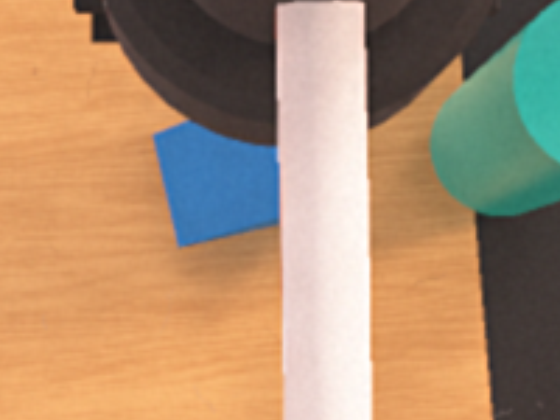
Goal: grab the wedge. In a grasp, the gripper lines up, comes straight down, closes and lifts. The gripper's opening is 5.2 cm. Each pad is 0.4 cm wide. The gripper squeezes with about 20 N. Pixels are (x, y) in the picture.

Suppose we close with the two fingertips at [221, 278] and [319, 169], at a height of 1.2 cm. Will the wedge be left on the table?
Yes.
